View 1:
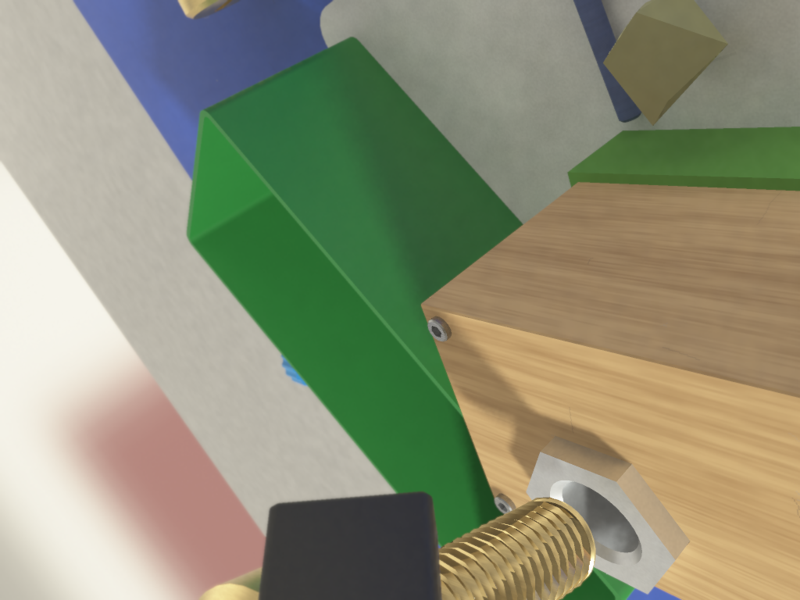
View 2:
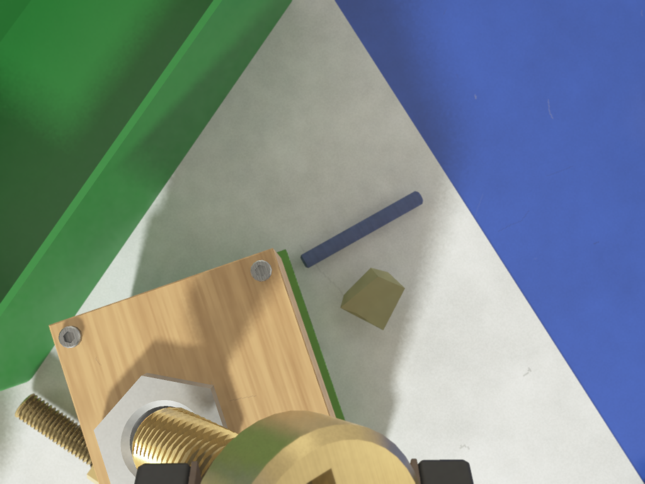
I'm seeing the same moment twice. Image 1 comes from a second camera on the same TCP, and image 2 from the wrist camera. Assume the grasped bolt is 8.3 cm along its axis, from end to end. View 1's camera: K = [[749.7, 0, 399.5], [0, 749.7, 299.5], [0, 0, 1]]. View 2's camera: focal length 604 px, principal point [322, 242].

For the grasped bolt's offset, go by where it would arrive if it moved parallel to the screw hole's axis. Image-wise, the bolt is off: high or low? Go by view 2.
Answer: High

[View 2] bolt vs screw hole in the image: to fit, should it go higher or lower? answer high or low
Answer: low

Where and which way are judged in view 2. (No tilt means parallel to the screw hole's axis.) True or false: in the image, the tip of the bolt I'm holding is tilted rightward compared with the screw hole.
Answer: False

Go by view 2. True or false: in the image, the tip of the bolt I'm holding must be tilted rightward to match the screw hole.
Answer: True

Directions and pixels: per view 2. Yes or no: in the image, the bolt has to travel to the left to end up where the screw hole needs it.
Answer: Yes

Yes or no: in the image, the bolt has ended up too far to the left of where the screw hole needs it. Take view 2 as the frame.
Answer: No

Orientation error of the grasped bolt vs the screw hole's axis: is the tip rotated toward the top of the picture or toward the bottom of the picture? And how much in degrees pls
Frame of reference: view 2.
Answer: down, 0.7°

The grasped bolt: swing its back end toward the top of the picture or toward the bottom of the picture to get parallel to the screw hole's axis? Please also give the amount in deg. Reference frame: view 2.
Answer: down, 0.7°
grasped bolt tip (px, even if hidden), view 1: [556, 541]
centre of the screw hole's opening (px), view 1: [593, 523]
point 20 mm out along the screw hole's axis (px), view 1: [539, 586]
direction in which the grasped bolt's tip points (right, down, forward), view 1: [0.66, -0.07, 0.75]
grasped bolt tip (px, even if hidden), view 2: [167, 443]
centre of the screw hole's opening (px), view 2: [163, 443]
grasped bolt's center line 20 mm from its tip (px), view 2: [194, 460]
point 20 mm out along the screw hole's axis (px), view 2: [144, 463]
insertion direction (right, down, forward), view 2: [-0.03, 0.08, 1.00]
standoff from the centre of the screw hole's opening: 10.8 mm
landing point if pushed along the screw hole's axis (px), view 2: [175, 433]
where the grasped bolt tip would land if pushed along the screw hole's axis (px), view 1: [585, 508]

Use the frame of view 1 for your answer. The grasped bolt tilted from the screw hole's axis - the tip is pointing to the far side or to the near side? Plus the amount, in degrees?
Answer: far side, 29.7°
